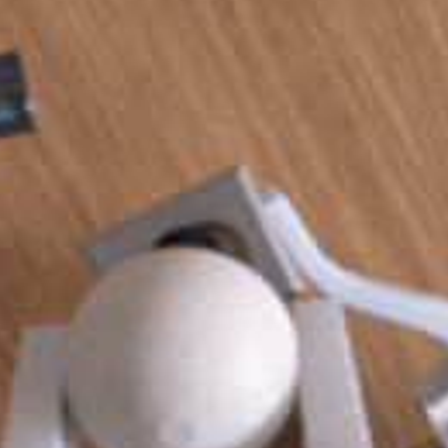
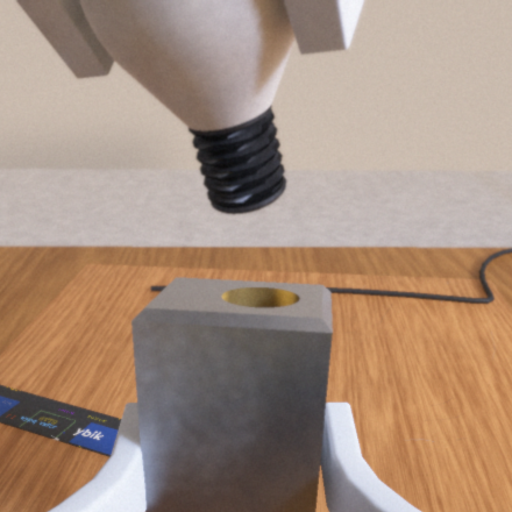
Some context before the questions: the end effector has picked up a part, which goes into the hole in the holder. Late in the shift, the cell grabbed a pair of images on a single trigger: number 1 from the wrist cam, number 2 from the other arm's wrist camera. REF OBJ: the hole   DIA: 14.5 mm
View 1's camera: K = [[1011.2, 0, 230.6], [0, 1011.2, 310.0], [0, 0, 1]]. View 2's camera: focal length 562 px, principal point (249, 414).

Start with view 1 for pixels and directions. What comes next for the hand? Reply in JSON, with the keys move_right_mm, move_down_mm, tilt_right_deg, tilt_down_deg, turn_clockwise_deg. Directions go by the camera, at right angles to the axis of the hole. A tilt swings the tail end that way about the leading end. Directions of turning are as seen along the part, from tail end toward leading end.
{"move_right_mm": 3.0, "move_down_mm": -0.3, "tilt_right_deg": 1, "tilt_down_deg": -25, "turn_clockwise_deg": 0}
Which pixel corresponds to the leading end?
(190, 262)
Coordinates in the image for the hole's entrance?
(210, 260)
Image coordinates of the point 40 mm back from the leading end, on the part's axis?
(179, 396)
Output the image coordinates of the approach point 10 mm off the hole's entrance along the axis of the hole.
(209, 260)
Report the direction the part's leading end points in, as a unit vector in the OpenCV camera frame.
[0.00, -0.47, 0.88]
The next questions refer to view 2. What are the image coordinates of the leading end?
(248, 194)
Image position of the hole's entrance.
(260, 296)
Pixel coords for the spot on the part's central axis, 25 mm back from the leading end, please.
(209, 27)
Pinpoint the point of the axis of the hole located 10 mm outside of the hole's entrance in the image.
(262, 241)
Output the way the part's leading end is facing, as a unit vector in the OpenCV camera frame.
[0.22, 0.66, 0.72]
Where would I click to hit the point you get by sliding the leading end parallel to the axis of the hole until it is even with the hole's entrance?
(246, 294)
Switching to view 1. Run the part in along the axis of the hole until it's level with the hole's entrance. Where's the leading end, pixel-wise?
(193, 262)
